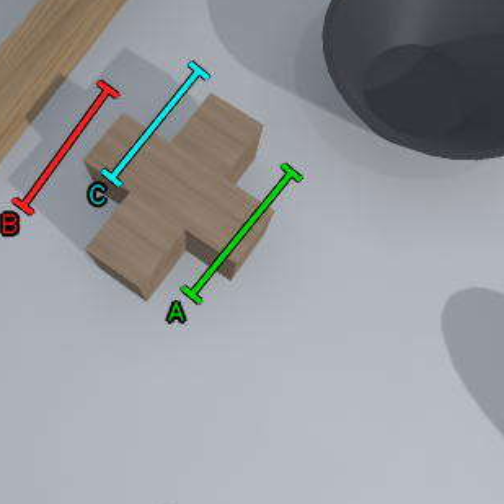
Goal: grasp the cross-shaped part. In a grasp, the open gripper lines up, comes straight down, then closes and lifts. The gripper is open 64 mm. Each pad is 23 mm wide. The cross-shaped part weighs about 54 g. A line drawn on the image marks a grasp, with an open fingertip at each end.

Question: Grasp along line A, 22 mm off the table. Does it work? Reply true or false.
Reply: true
